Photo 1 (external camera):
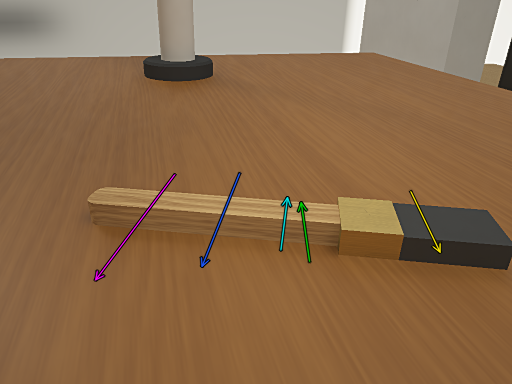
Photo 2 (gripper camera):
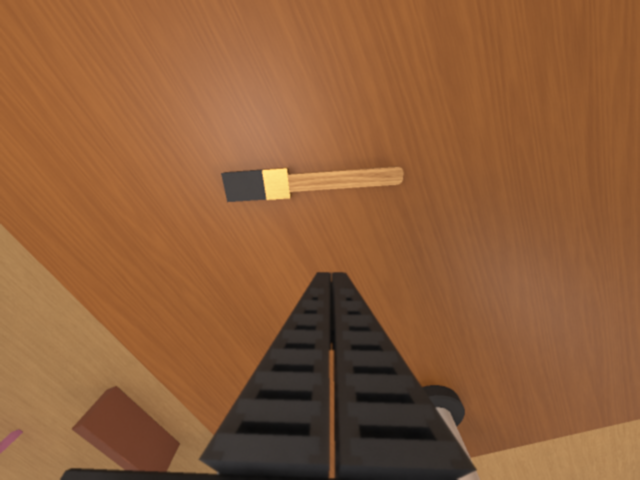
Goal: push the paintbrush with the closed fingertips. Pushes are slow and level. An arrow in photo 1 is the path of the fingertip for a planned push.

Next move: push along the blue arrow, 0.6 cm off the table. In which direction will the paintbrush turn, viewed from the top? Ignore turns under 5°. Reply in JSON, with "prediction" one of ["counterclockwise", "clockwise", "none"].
{"prediction": "counterclockwise"}
